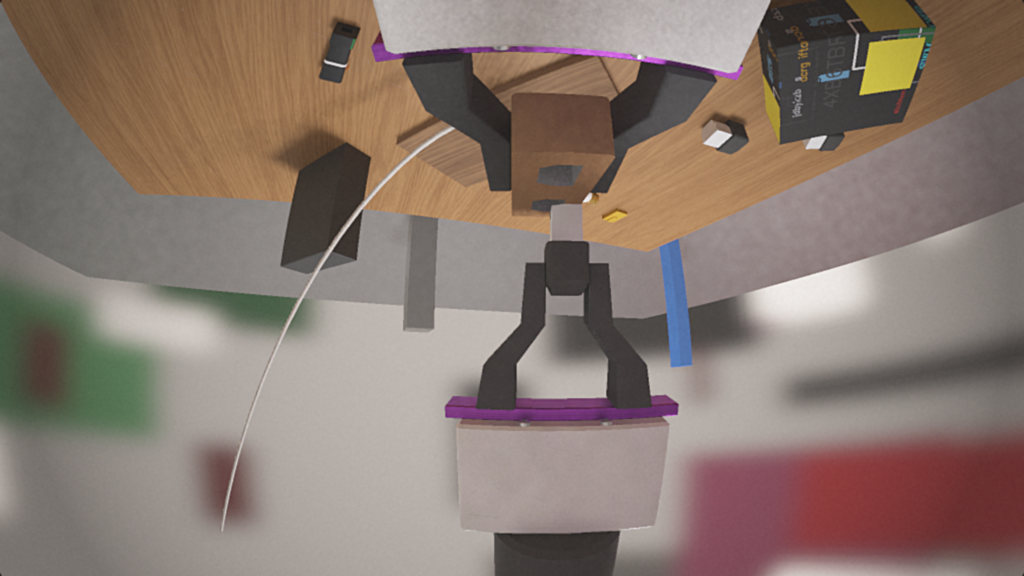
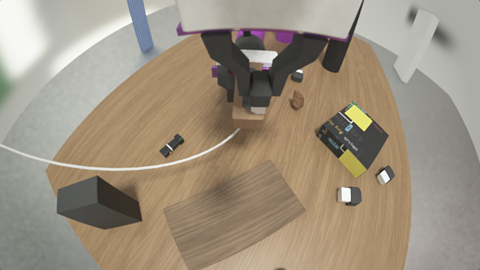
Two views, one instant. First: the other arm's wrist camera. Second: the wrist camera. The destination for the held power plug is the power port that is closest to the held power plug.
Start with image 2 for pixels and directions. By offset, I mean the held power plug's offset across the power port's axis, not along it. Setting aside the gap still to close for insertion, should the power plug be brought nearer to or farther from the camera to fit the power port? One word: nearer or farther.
farther

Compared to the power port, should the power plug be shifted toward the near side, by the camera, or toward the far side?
Toward the far side, 4.3 mm.

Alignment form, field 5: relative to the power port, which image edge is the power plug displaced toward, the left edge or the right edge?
Right edge

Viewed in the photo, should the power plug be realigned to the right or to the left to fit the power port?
Left

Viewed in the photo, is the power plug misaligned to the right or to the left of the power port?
Right
